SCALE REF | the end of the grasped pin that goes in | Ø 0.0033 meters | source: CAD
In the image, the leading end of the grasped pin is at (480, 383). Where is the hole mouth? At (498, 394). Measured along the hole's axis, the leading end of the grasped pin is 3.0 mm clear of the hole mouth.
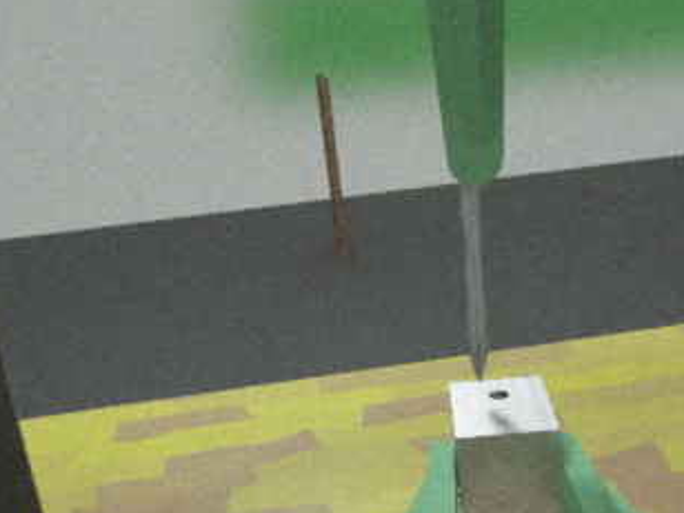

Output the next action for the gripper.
Swing the grasped pin's tail end 23.1 degrees closer to the camera, pivoting on its tip. Shift the grasped pin 3.1 mm right and 1.2 mm farther from the camera. Then slide it straight in.
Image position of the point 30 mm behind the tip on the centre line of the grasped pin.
(470, 208)
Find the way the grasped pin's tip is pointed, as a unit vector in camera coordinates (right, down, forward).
[0.05, 1.00, -0.01]
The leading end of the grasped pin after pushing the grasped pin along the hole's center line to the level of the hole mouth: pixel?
(481, 398)
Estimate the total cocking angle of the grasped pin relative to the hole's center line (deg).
23.1 degrees
